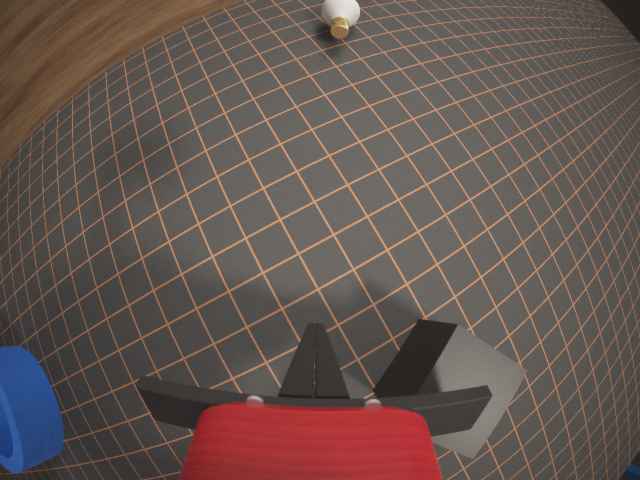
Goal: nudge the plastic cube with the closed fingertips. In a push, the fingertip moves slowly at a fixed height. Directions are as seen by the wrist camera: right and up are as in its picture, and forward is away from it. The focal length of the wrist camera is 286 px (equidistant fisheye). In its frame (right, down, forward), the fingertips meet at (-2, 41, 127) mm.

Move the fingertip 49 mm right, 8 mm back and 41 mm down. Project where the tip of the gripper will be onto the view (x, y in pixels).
(415, 406)

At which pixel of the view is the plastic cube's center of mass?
(445, 384)

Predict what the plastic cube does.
It slides, and turns counterclockwise by about 40° (seen from above).

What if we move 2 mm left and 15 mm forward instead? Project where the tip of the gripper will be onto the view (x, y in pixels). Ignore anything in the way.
(311, 319)

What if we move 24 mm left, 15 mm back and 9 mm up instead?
(255, 317)
